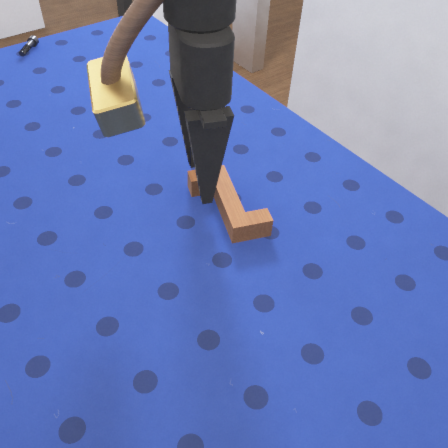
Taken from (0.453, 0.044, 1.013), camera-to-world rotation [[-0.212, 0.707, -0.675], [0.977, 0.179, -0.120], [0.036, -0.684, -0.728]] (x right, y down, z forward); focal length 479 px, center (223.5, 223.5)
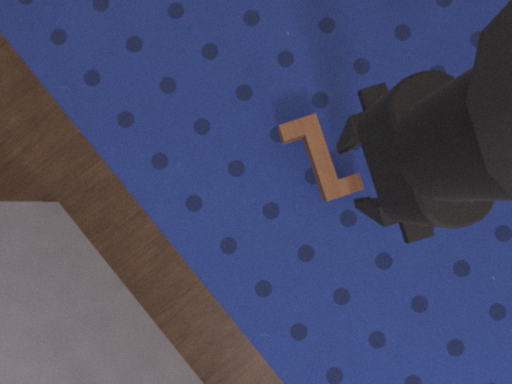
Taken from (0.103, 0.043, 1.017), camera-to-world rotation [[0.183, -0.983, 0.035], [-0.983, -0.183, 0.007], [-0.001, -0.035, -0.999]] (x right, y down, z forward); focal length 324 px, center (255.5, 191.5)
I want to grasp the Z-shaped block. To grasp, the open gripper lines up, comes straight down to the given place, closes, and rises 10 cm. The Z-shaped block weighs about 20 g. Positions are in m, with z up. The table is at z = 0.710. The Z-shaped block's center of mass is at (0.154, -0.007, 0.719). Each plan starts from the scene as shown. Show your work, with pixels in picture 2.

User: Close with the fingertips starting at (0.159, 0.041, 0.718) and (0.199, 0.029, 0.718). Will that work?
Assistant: Open fingertips: (269, 144) and (289, 104)
Their height above the table: 0.008 m
Way in: clear.
The fingers overlap it by 0.011 m from their tips.
They only catch its edge, so the first finger pushes it aside.
Answer: No

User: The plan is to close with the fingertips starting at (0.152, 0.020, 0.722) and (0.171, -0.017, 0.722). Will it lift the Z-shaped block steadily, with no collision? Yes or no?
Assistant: Open fingertips: (290, 155) and (334, 141)
Their height above the table: 0.012 m
Way in: clear.
The fingers overlap it by 0.007 m from their tips.
Width at the pads: 0.014 m
Once gripped, the pads press on it head-on.
Weight: about 20 g
Center of mass: (319, 158), 0.010 m horizontally from the middle of where it's gripped
The pads can hold that.
Answer: Yes

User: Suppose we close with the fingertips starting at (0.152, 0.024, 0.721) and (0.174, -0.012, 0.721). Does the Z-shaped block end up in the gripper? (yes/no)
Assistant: Open fingertips: (286, 154) and (328, 138)
Their height above the table: 0.011 m
Way in: clear.
The fingers overlap it by 0.008 m from their tips.
Width at the pads: 0.015 m
Once gripped, the pads press on it head-on.
Weight: about 20 g
Center of mass: (319, 158), 0.014 m horizontally from the middle of where it's gripped
The pads can hold that.
Answer: yes
